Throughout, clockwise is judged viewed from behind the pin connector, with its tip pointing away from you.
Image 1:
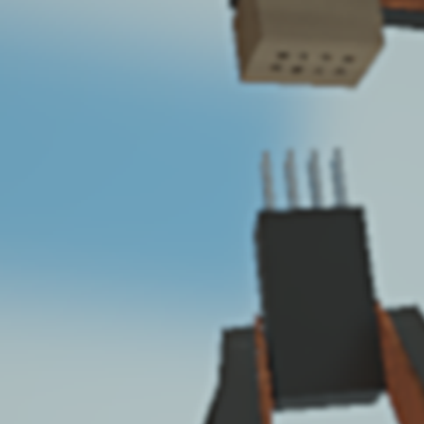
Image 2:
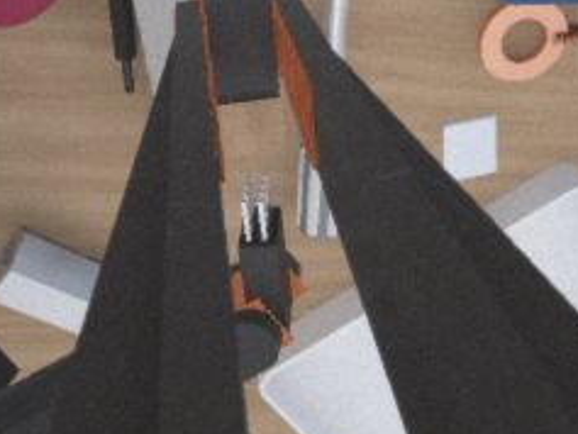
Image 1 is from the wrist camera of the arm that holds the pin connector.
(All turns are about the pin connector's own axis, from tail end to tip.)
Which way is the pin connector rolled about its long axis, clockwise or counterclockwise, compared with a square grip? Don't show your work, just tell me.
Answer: Clockwise
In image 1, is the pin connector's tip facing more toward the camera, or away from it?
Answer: Away
